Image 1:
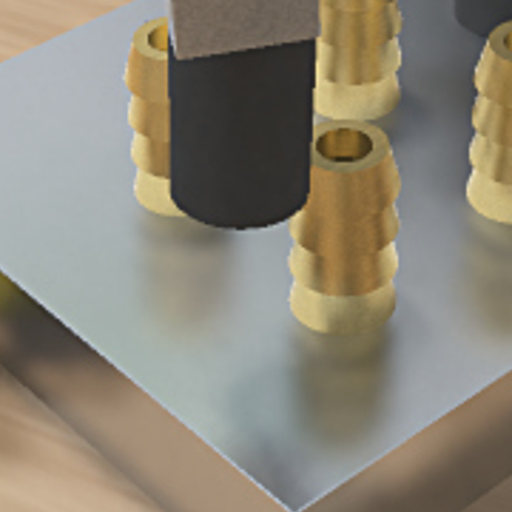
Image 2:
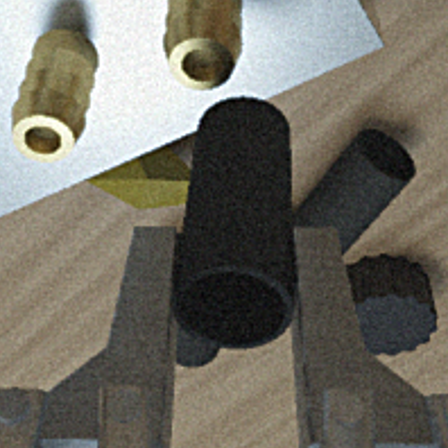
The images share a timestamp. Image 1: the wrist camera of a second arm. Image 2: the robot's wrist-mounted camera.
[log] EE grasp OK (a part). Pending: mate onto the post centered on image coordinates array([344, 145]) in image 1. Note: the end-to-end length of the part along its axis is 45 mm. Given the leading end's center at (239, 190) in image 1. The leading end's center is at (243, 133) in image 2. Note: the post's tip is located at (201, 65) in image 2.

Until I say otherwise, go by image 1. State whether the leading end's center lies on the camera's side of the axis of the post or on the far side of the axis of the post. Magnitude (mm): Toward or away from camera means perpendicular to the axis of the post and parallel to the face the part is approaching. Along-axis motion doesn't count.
camera's side, 11.2 mm
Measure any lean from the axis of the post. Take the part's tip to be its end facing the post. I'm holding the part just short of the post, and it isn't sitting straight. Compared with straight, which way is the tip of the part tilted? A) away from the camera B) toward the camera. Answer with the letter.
B
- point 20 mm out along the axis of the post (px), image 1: (345, 24)
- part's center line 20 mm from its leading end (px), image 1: (242, 63)
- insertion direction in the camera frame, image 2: [0.02, -0.59, 0.81]
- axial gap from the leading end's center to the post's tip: 0.9 mm
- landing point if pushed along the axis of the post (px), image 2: (243, 130)
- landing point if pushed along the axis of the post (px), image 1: (239, 195)
